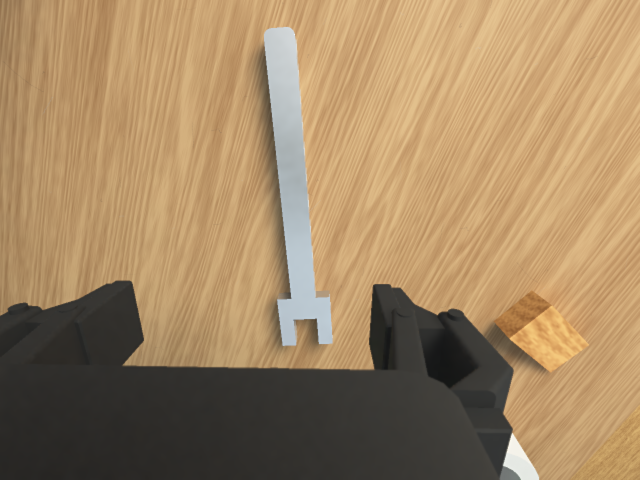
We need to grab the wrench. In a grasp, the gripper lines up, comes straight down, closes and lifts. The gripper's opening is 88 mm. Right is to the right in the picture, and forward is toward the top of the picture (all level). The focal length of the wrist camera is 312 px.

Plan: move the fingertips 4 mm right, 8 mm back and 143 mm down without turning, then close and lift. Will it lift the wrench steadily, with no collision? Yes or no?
No
